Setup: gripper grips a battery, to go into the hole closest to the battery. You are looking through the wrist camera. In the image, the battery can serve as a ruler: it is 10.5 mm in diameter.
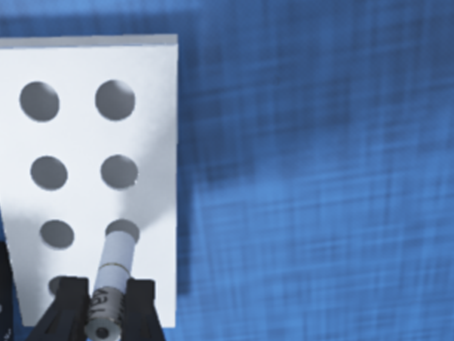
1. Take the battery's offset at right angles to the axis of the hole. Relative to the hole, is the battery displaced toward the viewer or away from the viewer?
Toward the viewer

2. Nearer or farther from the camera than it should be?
nearer

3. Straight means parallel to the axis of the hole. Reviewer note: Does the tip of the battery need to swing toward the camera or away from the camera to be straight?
The tip needs to swing 3° away from the camera.

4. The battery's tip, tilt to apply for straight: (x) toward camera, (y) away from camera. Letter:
y

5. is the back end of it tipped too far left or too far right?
left

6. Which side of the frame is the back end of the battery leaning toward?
Left
